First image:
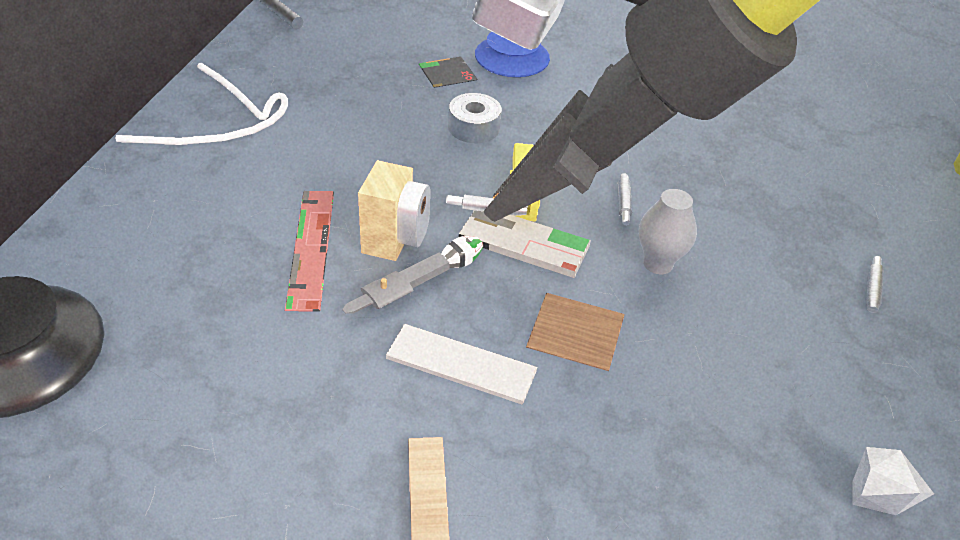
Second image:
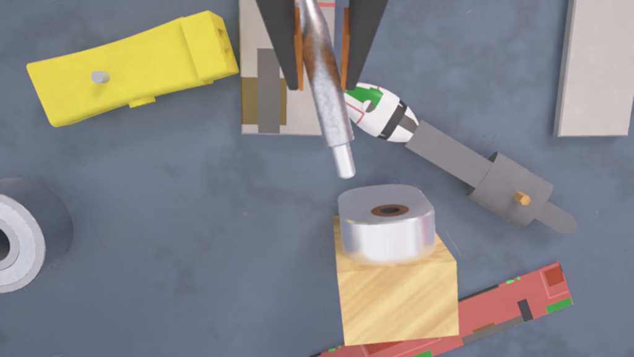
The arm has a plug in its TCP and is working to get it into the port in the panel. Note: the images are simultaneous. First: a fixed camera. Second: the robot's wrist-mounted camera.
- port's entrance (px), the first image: [423, 205]
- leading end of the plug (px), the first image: [446, 199]
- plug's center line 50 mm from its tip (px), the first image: [523, 209]
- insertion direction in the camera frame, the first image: [-0.96, -0.22, 0.14]
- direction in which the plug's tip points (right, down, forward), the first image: [-0.99, -0.14, 0.04]
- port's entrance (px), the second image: [389, 210]
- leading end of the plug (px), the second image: [347, 176]
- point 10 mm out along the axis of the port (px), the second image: [387, 179]
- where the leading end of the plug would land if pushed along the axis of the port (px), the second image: [351, 212]
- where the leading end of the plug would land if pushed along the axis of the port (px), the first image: [428, 195]
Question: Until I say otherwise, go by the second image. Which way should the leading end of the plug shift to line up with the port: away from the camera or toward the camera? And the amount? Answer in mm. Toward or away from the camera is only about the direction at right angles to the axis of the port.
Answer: toward, 0.5 mm
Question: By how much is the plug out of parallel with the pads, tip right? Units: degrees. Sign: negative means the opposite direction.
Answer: +14
